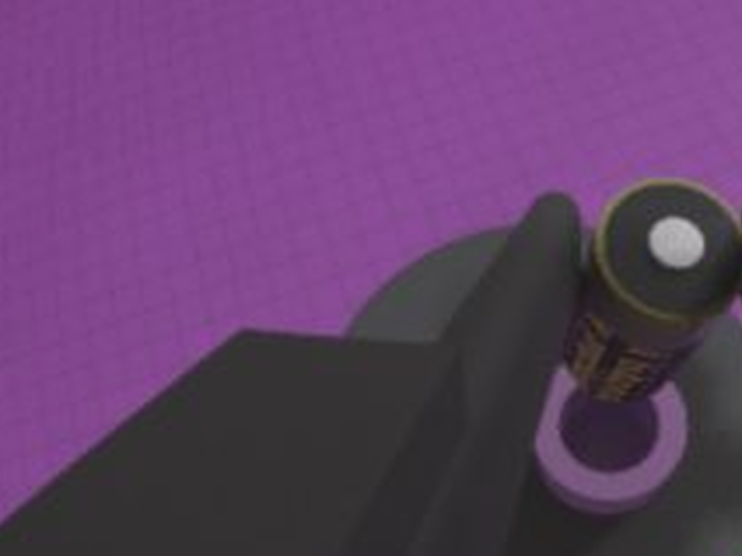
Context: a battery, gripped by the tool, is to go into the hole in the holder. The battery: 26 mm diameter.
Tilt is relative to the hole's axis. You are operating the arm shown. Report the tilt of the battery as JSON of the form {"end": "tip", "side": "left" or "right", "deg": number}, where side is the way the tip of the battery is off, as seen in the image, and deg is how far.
{"end": "tip", "side": "left", "deg": 6.4}
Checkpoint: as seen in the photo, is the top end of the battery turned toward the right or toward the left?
right
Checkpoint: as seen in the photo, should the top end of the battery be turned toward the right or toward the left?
left
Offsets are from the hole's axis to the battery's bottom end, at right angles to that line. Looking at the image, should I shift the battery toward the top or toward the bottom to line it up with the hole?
Shift it toward the bottom of the image.
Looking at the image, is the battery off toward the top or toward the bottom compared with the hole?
It's off toward the top of the image.
